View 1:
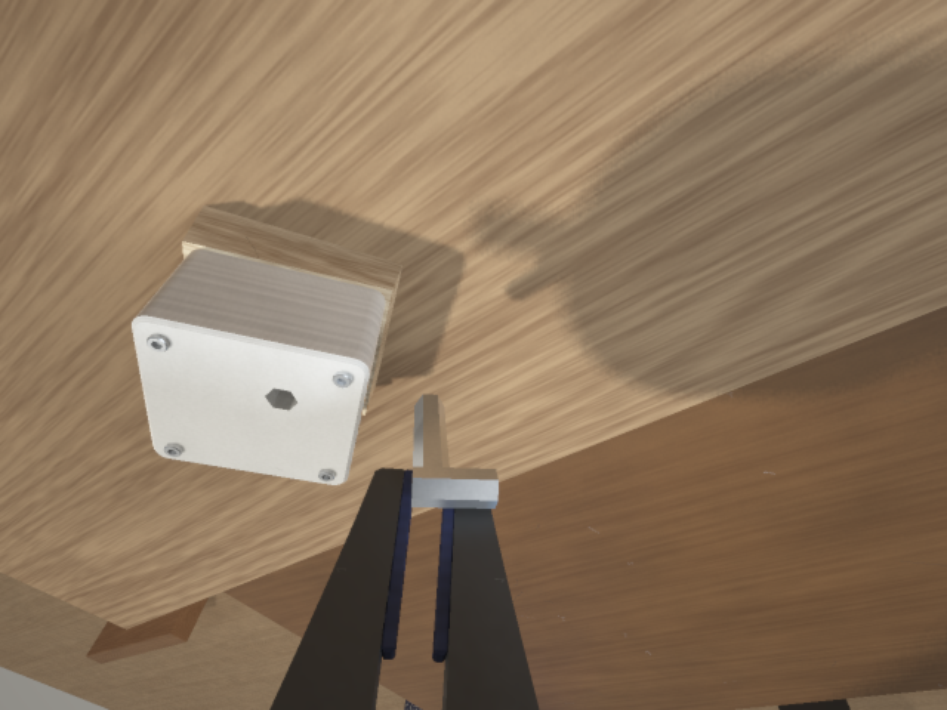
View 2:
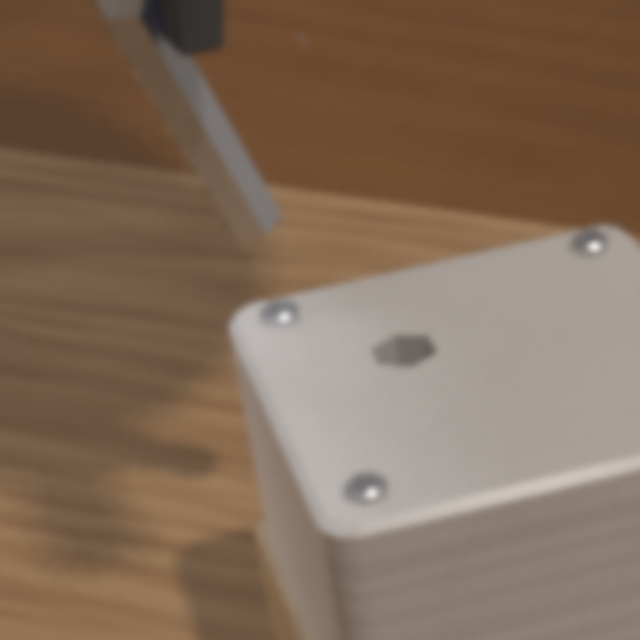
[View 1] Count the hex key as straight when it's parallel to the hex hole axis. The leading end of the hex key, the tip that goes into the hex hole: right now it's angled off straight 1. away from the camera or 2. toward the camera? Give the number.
1

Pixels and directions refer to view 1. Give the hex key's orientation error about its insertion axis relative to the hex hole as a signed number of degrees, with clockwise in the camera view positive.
-10°

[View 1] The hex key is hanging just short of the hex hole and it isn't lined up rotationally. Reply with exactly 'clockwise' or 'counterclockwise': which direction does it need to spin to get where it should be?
clockwise

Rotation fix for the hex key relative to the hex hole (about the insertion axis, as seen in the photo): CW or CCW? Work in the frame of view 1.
CW

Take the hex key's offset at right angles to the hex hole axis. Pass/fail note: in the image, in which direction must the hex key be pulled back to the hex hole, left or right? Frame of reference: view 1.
Left

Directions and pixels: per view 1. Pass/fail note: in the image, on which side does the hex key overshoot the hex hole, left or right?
Right
